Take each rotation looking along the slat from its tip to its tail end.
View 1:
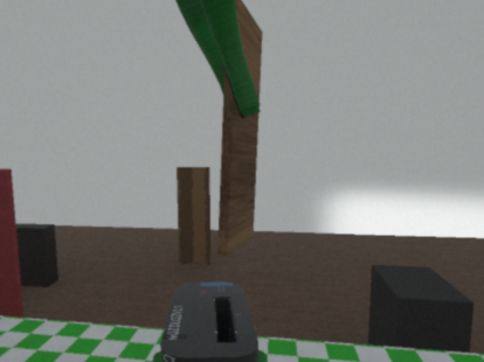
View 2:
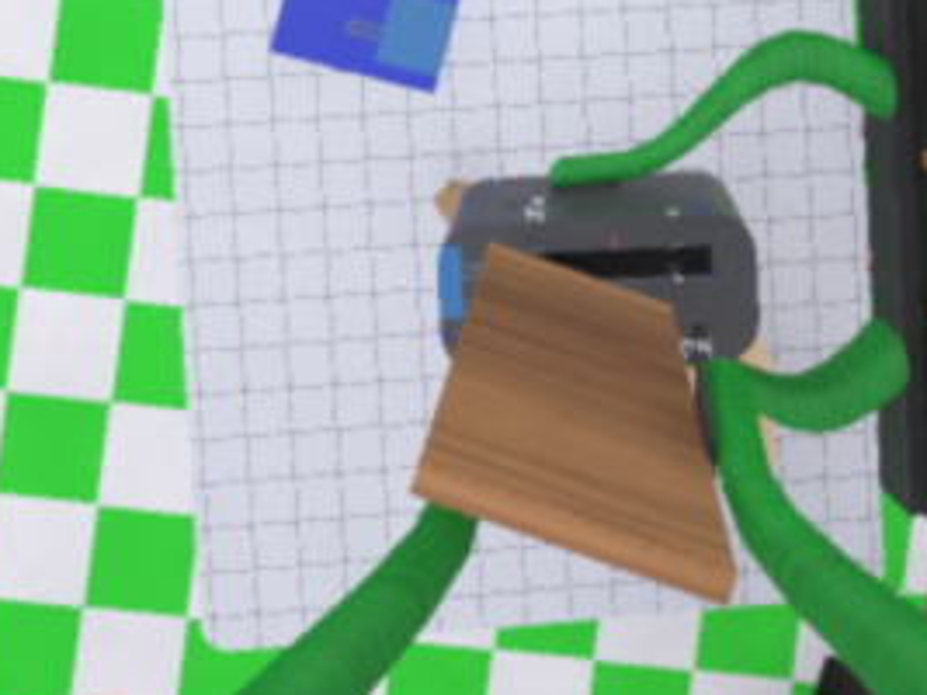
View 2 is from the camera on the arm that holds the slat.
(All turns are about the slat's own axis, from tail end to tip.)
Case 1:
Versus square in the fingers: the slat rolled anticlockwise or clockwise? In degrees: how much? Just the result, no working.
22° anticlockwise
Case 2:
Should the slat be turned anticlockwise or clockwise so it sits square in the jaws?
clockwise
